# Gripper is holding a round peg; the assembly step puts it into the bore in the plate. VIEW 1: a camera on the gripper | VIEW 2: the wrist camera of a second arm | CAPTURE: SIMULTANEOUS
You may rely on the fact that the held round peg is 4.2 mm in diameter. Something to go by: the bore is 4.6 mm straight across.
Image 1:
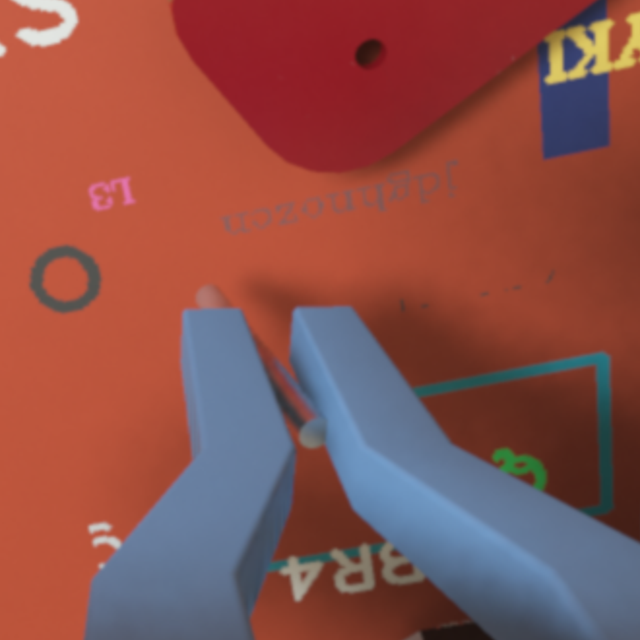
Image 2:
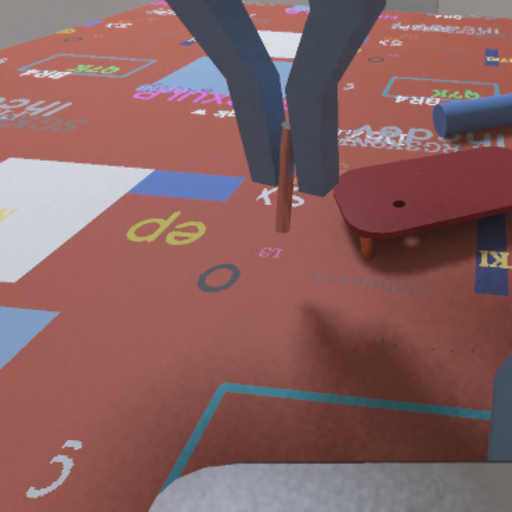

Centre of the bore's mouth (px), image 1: (370, 54)
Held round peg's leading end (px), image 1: (208, 296)
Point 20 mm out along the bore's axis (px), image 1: (420, 95)
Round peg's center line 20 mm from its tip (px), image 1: (262, 365)
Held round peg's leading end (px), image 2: (282, 228)
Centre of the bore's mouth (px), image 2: (399, 203)
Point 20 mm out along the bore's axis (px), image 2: (398, 154)
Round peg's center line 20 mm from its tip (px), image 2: (286, 174)
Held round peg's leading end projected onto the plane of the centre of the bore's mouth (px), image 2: (285, 249)
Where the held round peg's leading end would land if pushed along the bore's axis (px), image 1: (200, 272)
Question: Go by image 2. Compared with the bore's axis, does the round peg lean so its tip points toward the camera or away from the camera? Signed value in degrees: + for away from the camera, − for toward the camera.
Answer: 4.9
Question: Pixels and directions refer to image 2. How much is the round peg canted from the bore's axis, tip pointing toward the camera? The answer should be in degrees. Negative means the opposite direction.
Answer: -4.9
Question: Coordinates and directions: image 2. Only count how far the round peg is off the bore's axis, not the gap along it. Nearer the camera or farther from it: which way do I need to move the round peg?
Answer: Farther from it.
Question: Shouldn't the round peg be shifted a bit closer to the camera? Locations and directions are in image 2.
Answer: No
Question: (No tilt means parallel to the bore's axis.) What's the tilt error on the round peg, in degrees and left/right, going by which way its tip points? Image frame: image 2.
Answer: 10.5° left
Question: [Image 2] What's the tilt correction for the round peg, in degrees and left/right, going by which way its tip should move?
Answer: 10.5° right
